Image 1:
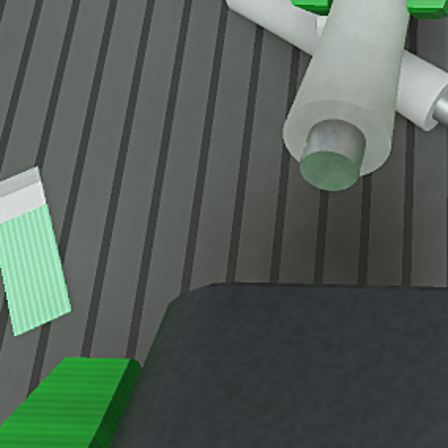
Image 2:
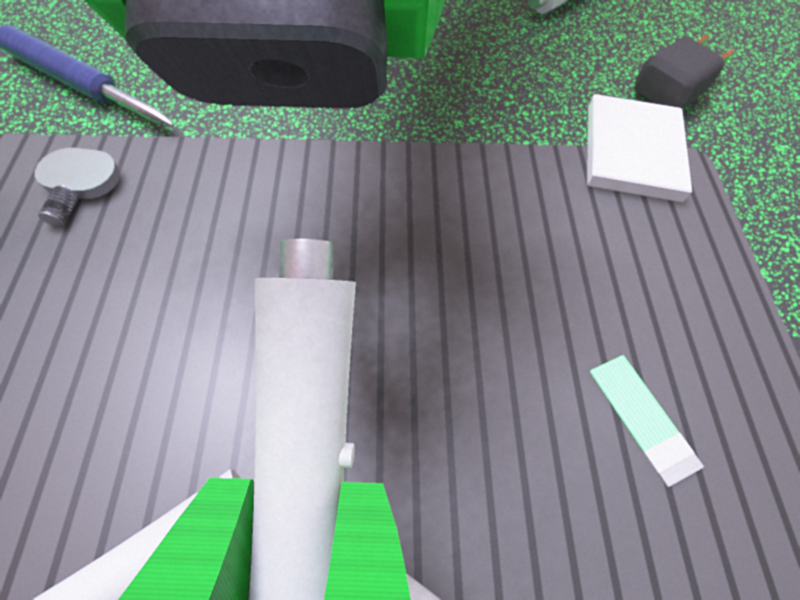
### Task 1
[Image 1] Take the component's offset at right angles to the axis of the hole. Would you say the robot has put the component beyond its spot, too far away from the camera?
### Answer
Yes
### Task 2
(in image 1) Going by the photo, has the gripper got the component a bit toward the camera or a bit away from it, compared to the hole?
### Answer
A bit away from the camera, 2.2 mm.
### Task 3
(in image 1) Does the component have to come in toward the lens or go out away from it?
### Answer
in
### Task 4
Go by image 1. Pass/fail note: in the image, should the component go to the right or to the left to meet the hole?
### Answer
To the right
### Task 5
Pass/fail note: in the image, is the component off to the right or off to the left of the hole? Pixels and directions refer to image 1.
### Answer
Off to the left
